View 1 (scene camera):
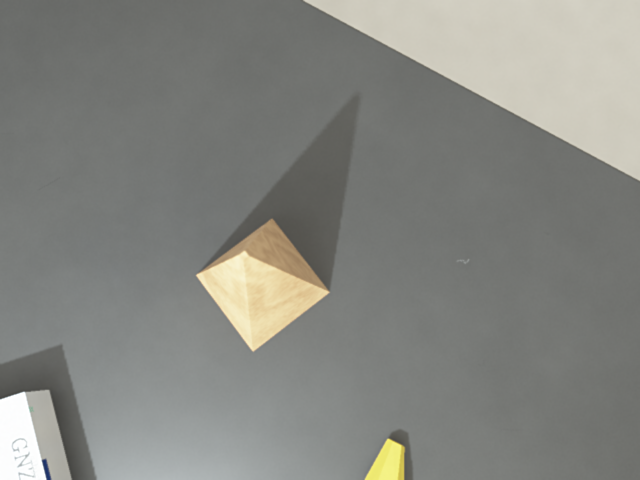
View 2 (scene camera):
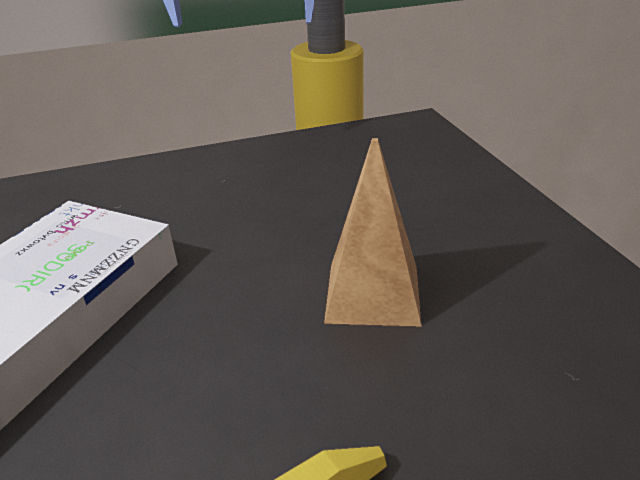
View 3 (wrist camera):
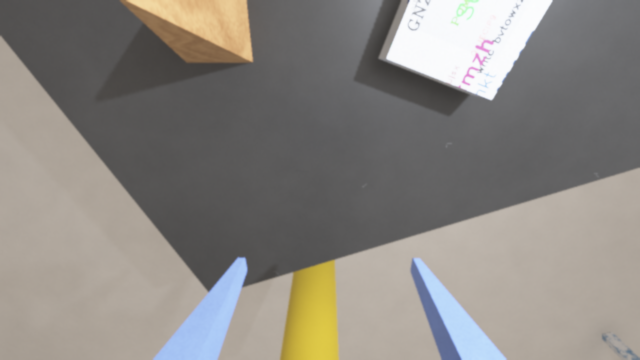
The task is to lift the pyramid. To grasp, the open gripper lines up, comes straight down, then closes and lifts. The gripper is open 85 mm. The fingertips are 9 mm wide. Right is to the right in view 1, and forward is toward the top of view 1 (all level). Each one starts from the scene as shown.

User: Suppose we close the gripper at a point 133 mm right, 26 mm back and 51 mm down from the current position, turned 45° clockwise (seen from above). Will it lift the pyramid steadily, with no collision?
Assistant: No.

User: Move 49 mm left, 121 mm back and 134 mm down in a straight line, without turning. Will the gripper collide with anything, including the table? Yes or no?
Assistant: Yes

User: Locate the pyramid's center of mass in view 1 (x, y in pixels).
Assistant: (258, 277)

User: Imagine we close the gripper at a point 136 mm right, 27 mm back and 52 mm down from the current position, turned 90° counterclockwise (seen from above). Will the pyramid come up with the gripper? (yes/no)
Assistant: yes

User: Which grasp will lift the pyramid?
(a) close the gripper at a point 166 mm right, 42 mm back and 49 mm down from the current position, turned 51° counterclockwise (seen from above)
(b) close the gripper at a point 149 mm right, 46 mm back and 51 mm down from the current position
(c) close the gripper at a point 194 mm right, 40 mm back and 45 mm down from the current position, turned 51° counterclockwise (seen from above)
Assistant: (b)

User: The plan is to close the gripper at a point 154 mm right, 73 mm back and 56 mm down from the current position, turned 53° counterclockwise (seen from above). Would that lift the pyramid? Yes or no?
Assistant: No
